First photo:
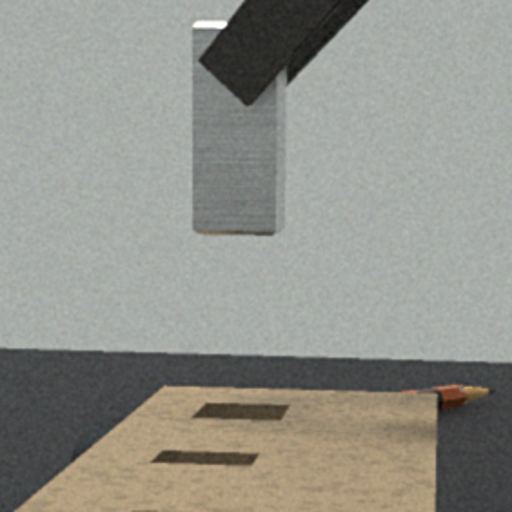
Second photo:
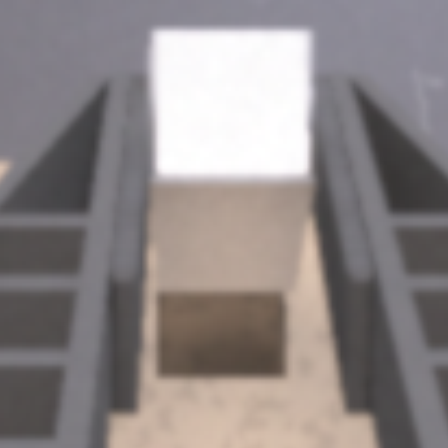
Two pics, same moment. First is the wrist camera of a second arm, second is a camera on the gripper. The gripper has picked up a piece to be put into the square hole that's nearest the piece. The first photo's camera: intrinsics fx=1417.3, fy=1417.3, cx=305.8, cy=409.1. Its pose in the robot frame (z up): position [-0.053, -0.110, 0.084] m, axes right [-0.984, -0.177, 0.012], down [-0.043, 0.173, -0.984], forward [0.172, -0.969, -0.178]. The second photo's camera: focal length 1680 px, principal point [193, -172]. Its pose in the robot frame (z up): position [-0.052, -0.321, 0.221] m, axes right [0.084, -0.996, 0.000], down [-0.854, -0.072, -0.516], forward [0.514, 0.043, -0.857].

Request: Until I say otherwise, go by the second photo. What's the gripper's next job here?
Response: It's lined up and straight, so push it straight in.
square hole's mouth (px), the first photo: [242, 411]
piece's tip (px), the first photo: [240, 233]
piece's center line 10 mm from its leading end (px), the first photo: [240, 165]
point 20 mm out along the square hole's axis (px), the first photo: [242, 281]
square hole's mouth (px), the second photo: [221, 312]
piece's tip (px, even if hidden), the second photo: [225, 226]
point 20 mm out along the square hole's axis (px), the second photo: [224, 255]
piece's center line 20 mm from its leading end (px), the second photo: [229, 149]
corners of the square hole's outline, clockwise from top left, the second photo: [157, 248], [284, 248], [288, 378], [155, 378]
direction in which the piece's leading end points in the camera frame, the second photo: [0.00, 0.52, 0.86]
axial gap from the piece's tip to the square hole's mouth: 27.3 mm
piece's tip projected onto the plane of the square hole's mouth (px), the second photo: [221, 308]
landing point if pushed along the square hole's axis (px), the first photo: [239, 411]
